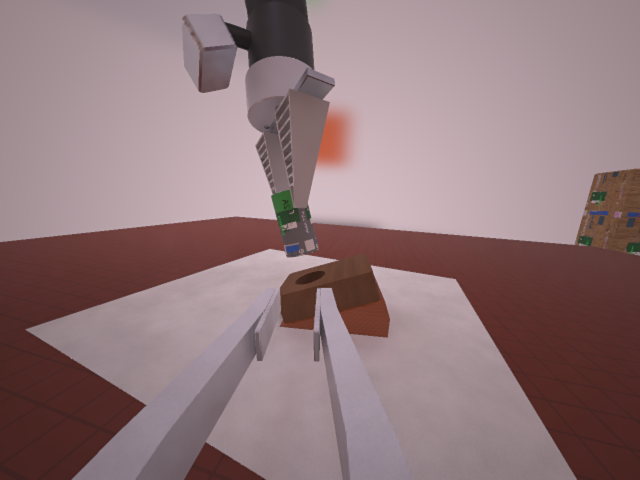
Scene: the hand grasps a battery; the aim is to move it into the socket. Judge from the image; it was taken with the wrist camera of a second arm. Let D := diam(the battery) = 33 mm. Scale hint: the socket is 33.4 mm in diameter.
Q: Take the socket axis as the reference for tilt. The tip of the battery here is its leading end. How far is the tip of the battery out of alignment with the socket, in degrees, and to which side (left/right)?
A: 4 degrees, left
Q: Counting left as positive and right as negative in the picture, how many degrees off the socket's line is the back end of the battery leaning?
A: -4°
